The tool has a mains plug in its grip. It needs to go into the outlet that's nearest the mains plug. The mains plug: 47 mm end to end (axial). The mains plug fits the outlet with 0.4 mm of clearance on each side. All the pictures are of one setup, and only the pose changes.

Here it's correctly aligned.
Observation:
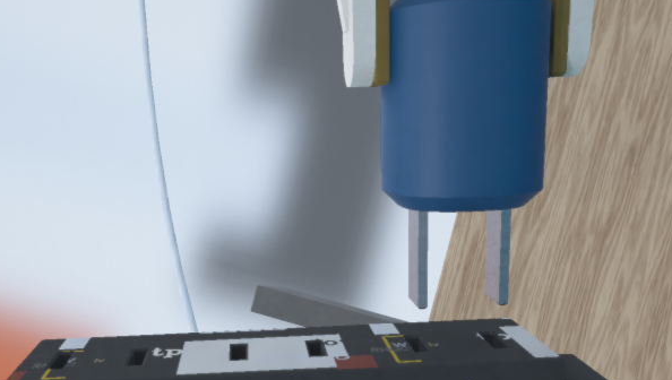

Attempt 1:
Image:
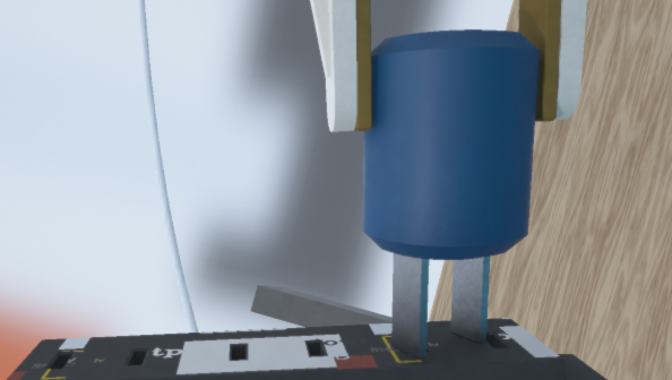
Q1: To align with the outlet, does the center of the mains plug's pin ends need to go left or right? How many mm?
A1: right, 2.6 mm
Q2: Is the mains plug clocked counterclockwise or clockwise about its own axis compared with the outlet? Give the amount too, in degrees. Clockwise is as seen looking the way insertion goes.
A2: counterclockwise, 28°
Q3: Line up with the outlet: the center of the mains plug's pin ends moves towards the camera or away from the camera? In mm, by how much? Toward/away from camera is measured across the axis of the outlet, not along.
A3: away, 3.2 mm
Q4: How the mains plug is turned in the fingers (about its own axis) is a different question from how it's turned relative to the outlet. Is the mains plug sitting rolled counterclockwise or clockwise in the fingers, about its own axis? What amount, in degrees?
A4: counterclockwise, 28°
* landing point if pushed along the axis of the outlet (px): [438, 347]

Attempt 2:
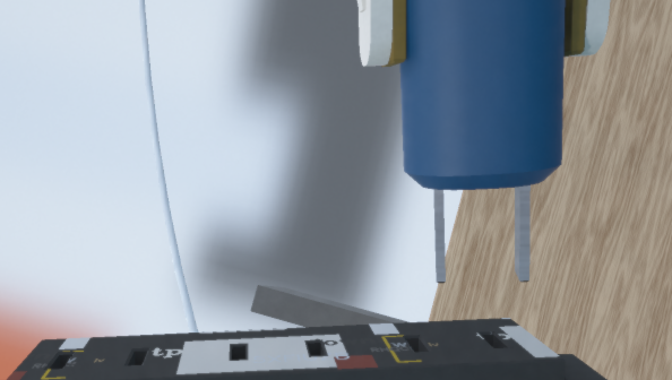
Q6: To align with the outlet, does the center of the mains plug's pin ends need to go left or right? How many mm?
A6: left, 3.6 mm
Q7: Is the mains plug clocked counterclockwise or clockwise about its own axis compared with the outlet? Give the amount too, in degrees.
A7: clockwise, 15°
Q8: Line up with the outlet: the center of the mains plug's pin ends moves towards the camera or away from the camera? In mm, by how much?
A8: towards, 4.3 mm
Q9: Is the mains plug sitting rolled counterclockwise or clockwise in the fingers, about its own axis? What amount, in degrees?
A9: clockwise, 15°
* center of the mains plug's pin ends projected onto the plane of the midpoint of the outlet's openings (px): [479, 334]
